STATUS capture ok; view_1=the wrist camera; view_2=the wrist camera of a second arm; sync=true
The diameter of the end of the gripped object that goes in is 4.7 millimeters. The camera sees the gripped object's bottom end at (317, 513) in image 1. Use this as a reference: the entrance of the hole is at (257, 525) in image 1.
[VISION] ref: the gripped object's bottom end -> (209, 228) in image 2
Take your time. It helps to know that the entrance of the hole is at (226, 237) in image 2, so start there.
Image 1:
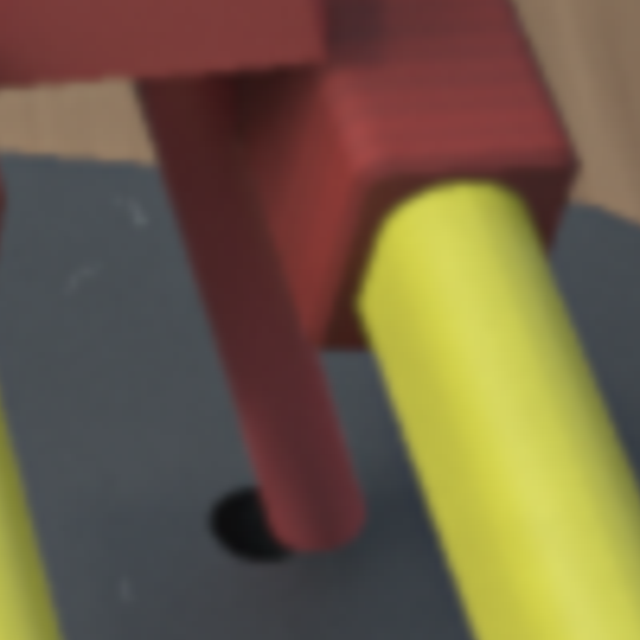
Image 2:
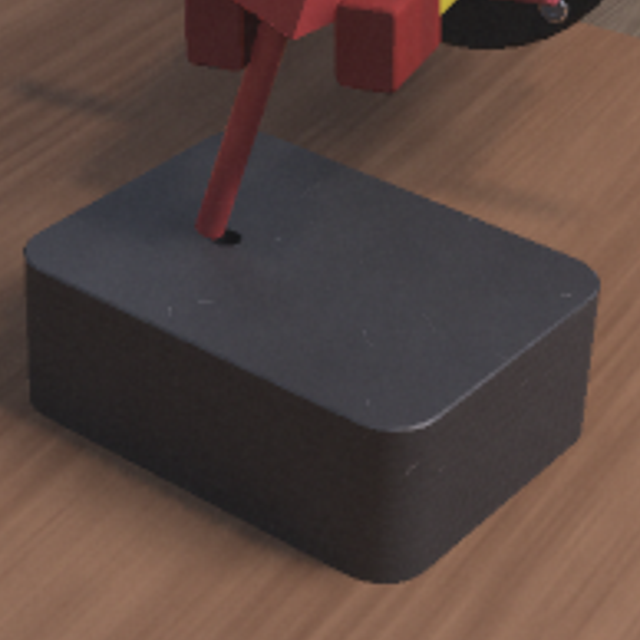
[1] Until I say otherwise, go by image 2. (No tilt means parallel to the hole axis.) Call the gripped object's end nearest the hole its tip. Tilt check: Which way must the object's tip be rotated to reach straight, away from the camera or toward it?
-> The tip must be rotated 7° toward the camera.
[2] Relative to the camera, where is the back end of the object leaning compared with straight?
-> Toward the camera
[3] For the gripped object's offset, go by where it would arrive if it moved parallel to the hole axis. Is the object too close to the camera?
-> No.
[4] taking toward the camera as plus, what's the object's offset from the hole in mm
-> -1.4 mm
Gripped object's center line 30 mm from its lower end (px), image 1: (204, 144)
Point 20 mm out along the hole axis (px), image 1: (293, 270)
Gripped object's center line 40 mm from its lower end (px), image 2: (278, 19)
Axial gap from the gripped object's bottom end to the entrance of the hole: 0.8 mm
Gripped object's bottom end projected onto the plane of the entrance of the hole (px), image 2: (209, 233)
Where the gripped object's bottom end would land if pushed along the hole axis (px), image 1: (315, 523)
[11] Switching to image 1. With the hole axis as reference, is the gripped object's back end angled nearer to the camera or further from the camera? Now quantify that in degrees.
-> Nearer, 5°
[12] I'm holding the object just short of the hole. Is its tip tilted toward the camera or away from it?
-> Away from the camera.
